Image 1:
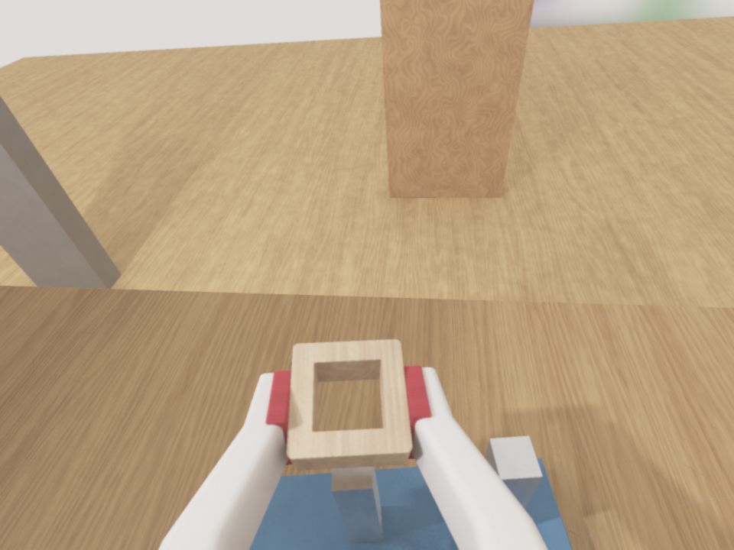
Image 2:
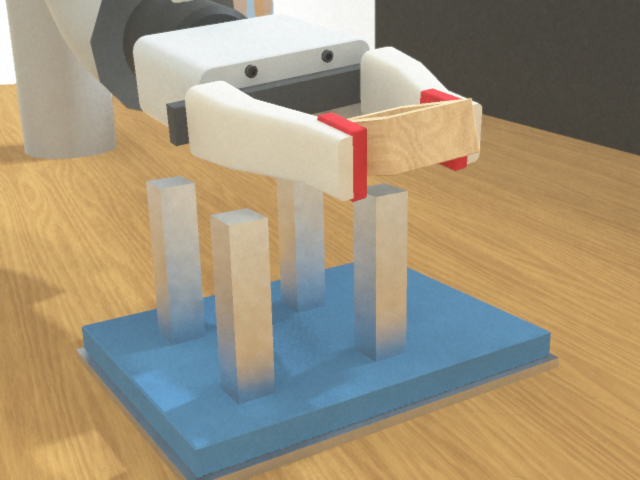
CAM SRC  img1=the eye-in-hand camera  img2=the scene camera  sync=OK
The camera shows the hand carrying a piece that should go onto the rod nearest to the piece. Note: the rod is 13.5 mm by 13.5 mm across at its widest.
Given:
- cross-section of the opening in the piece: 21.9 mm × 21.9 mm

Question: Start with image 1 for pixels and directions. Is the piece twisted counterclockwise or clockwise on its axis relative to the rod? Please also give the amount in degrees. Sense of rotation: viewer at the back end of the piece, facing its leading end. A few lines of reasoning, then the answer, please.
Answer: Across its leading end, its midline runs from (297, 413) to (401, 408)
Matched to the rod, that would run from (297, 413) to (401, 409)
So it's rolled about 0°
=> 0°
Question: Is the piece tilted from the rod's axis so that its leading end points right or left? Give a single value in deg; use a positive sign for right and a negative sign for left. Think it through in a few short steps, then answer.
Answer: Leading end at (349, 411)
10 mm back along its center line: (349, 401)
If it were straight, that would be at (346, 396)
The difference has a component of 1.1 px right
At about 3.09 px/mm, that's 1.1 / 3.09 = 0.4 mm
Its back end leans asin(0.4 / 10) = 2° that way, so its leading end points left
=> -2
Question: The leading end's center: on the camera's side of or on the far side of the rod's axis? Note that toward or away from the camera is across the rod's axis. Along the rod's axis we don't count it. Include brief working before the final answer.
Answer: Image 1: leading end at (349, 411), rod at (351, 468)
Image 2: leading end at (404, 163), rod at (380, 189)
Let g be the gap along the axis, d the offset away from image 1's camera, and s the offset to the right in image 1
s ≈ 3.8 mm
In image 1 it looks 17.3 mm out along the axis: 0.38 g + 0.93 d - 0.03 s = 17.3
In image 2 it looks 8.5 mm out along the axis: 0.97 g - 0.17 d - 0.19 s = 8.5
Solving: g = 11.9 mm, d = 13.8 mm
=> Far side
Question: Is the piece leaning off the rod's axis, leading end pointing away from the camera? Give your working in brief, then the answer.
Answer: If it were straight, the piece would be seen about 29° from end-on
It's seen about 18° from end-on
Its back end leans 29 - 18 = 11° towards the camera, so its leading end points away from the camera
=> Yes
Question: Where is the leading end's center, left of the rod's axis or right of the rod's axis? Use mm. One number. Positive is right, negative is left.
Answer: +3.8
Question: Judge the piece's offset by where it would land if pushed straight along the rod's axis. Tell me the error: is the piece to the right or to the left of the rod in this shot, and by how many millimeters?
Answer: To the right, 3.8 millimeters
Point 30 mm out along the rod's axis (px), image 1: (341, 426)
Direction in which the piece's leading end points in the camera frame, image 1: [-0.01, 0.59, 0.81]
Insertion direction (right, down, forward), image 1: [0.08, 0.72, 0.69]
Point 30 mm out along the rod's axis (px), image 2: (380, 103)
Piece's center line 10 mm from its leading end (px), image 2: (399, 133)
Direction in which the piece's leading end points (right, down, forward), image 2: [0.19, 0.96, 0.19]
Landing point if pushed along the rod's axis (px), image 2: (404, 199)
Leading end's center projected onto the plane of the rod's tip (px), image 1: (353, 427)
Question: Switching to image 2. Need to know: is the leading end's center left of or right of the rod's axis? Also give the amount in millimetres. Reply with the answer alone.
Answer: 8.1 mm right
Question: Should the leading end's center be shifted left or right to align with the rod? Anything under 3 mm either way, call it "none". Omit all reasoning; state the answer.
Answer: Left
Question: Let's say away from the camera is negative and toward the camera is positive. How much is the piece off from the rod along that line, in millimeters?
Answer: +12.0 mm
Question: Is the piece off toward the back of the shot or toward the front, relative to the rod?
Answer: Toward the front
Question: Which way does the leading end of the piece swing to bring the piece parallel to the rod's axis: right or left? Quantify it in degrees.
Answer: 10° left
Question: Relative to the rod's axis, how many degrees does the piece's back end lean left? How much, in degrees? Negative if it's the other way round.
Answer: +10
